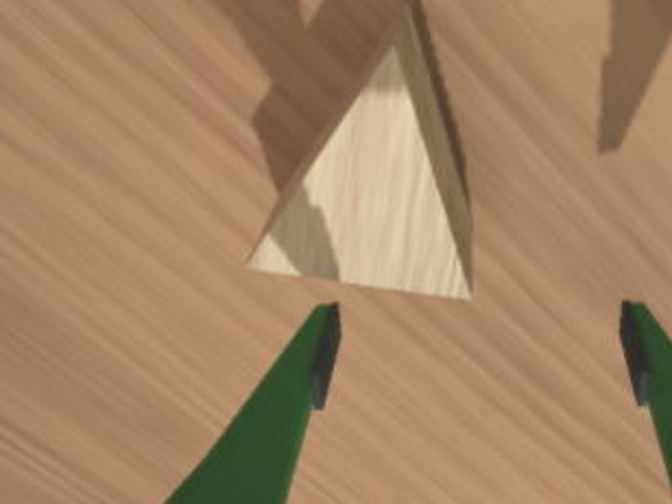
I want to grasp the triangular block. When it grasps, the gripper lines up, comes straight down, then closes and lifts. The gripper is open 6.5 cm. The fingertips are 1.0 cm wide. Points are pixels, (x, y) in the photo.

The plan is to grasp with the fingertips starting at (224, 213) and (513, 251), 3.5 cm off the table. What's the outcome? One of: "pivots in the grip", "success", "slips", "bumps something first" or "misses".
misses
